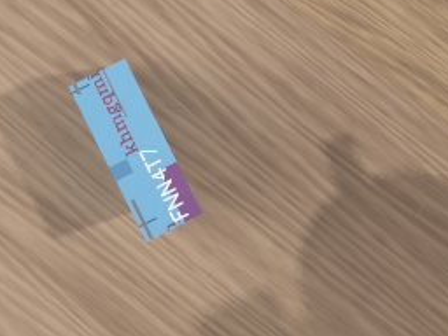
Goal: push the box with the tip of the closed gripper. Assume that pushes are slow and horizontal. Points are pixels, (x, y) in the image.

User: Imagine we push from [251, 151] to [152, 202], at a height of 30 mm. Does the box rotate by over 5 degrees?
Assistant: Yes
